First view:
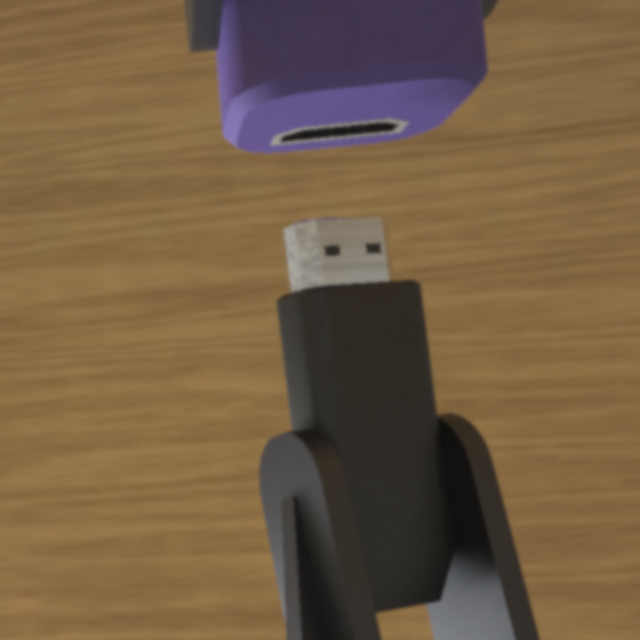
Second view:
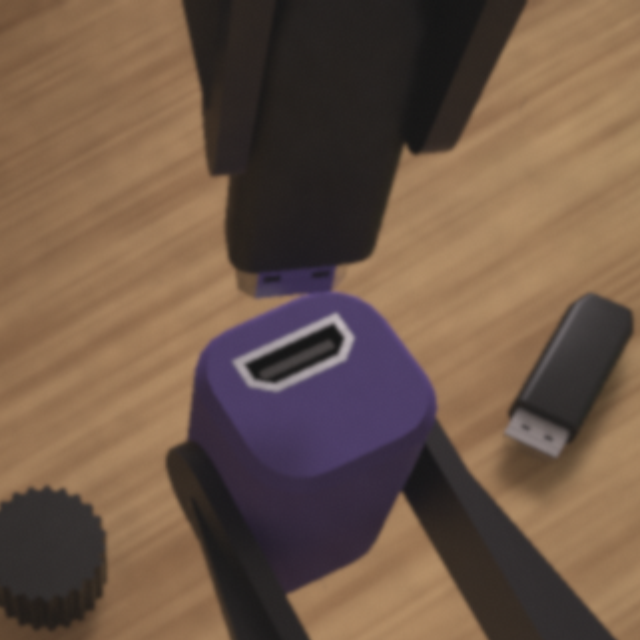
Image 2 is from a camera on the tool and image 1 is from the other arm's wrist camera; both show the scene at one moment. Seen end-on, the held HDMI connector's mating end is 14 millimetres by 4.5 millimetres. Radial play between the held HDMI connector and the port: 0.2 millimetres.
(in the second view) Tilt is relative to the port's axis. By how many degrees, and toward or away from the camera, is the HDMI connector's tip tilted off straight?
2 degrees, away from the camera.
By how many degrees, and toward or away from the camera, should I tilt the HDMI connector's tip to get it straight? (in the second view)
2 degrees, toward the camera.
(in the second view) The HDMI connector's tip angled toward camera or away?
away
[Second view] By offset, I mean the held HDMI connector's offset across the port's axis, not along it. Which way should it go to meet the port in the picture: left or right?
Right
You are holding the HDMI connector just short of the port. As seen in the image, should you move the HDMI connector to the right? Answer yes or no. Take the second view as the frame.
Yes
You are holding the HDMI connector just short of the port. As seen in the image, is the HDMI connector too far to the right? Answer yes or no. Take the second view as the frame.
No
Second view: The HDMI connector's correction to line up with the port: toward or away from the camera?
Toward
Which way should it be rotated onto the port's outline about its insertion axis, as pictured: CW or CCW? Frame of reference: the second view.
CCW
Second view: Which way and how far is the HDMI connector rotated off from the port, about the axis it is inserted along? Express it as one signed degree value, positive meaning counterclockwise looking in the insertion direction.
-23°
